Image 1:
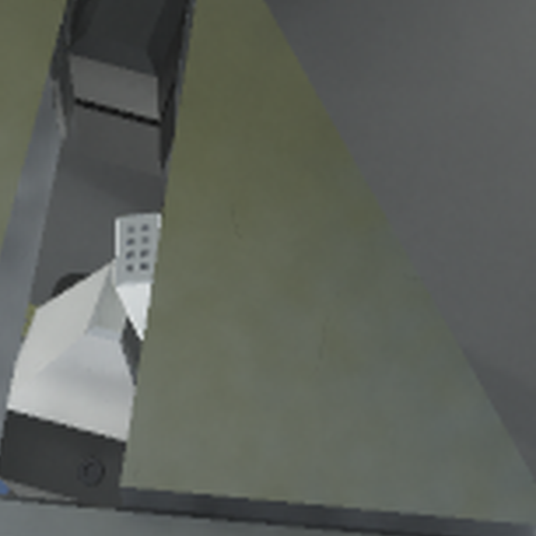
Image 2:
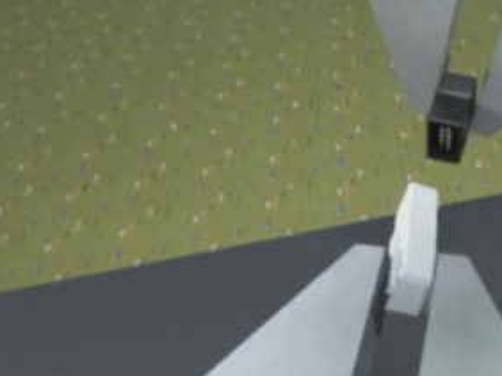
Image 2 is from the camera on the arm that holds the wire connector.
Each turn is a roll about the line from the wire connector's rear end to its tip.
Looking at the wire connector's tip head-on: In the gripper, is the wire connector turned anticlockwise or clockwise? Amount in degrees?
Anticlockwise, 18.5°

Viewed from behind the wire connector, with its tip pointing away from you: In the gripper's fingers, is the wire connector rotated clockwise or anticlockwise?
Clockwise

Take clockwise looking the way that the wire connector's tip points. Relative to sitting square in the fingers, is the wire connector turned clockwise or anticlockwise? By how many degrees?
Clockwise, 18.5°

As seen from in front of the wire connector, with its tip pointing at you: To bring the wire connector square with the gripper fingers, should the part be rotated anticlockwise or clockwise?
Clockwise
